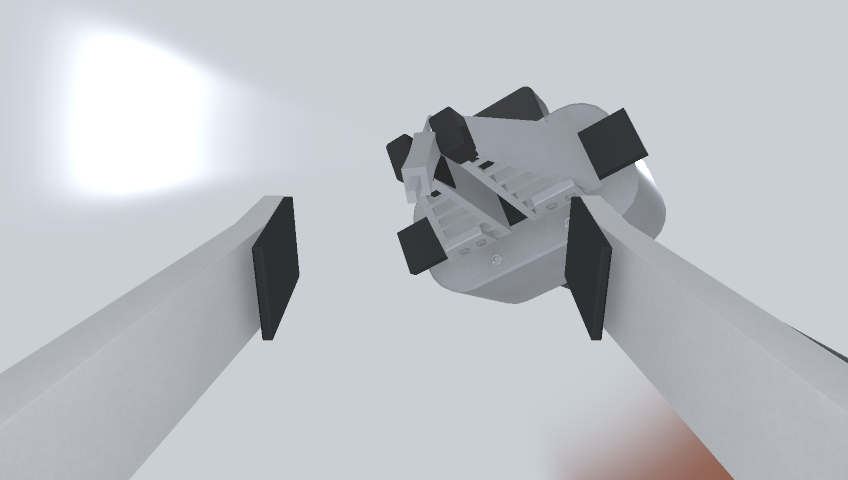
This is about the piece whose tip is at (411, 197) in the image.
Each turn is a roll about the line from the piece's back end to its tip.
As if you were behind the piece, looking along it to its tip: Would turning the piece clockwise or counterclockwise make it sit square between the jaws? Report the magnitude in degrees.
25° clockwise

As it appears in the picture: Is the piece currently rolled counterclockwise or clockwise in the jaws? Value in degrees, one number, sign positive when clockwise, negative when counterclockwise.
25
